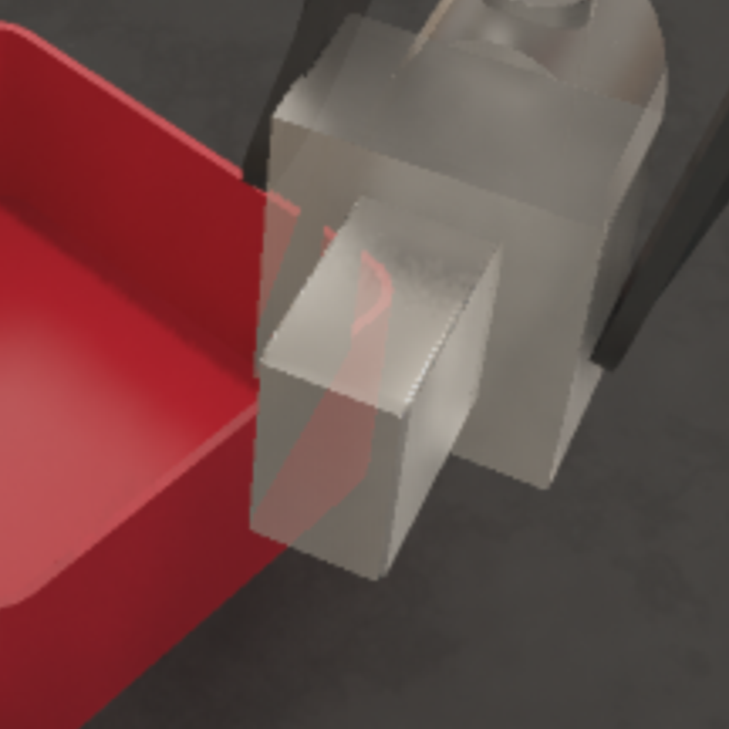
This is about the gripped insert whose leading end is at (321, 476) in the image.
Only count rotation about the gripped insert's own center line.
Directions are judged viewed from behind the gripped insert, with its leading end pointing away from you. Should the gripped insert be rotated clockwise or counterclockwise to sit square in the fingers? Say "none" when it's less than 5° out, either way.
counterclockwise
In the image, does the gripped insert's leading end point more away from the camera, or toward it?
toward
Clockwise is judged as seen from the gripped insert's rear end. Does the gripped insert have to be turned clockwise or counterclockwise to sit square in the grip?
counterclockwise
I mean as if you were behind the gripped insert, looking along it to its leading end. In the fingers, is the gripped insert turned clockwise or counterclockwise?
clockwise
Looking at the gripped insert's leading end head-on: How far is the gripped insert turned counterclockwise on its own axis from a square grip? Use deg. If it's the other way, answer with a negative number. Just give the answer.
+11.1
